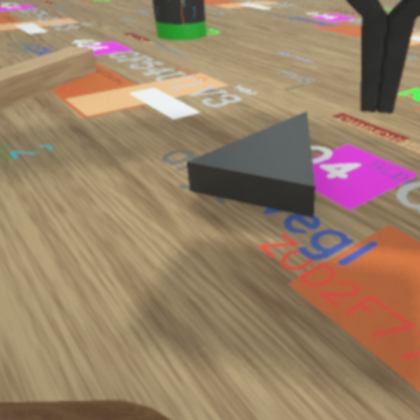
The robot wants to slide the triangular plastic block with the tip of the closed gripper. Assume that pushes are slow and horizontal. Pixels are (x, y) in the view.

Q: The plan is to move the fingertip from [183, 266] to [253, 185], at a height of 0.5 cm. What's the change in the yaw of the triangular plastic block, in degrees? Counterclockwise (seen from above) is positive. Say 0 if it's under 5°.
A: 0
